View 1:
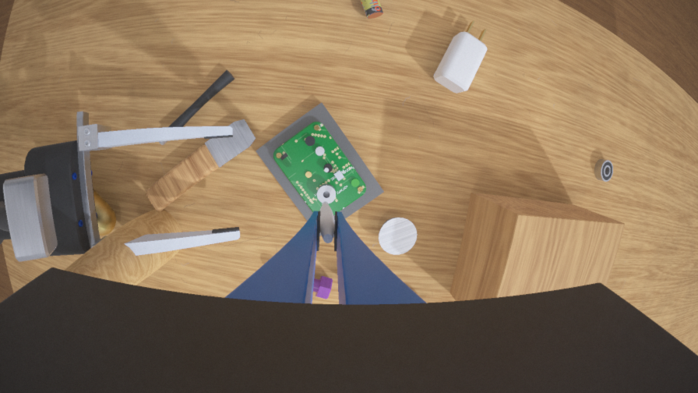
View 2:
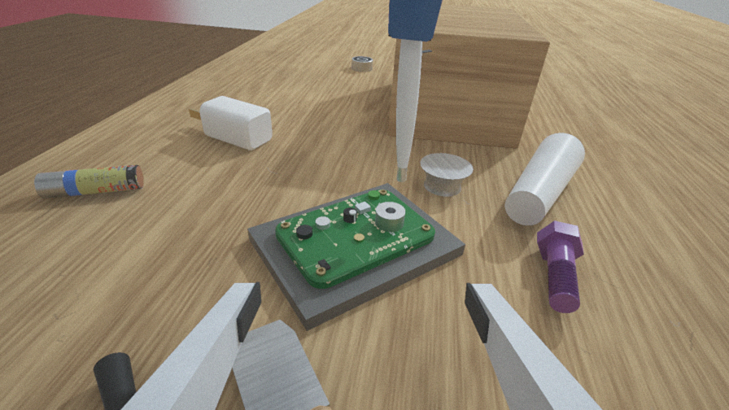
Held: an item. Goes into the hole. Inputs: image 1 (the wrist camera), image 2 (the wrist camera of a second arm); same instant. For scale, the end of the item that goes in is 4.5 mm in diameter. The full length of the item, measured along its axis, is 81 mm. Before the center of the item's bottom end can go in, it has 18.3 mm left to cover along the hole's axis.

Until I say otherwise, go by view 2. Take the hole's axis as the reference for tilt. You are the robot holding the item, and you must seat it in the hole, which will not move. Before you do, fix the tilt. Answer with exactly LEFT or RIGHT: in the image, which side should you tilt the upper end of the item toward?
RIGHT

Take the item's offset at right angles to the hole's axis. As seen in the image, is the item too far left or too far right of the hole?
Too far right

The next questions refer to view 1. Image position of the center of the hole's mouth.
(326, 194)

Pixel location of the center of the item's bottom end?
(325, 204)

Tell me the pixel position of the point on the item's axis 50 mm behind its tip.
(326, 221)

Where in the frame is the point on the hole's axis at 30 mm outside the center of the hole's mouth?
(325, 203)

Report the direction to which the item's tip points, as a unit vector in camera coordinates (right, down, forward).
[-0.10, -0.17, 0.98]

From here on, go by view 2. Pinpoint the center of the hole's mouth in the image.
(390, 210)

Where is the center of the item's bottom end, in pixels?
(401, 179)

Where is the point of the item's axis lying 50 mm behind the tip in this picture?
(409, 68)

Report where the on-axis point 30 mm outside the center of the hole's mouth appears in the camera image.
(396, 156)

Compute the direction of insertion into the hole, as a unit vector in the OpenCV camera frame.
[-0.05, 0.81, 0.58]

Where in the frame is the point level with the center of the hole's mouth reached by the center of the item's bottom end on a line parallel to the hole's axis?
(397, 211)

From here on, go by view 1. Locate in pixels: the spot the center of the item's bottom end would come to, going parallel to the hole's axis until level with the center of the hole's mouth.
(325, 199)

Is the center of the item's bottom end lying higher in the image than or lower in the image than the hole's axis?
Lower

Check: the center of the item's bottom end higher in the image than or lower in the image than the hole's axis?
Lower

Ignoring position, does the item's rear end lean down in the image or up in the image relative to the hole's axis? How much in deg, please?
Up, 2°
